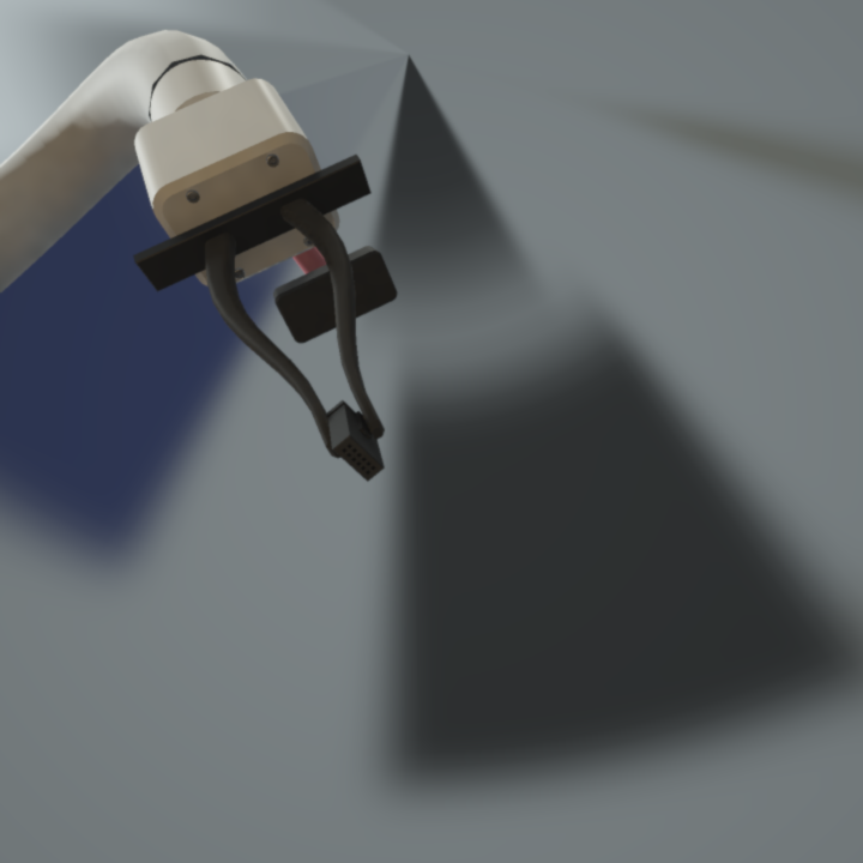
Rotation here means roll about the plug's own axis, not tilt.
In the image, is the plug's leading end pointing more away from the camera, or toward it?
toward
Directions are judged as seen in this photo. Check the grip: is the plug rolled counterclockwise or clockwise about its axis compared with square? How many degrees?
counterclockwise, 17.5 deg
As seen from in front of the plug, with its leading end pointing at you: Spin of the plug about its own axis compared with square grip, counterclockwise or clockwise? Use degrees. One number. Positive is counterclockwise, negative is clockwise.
17.5
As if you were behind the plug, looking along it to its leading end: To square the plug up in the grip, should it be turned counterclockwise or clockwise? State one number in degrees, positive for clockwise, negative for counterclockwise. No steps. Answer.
-17.5
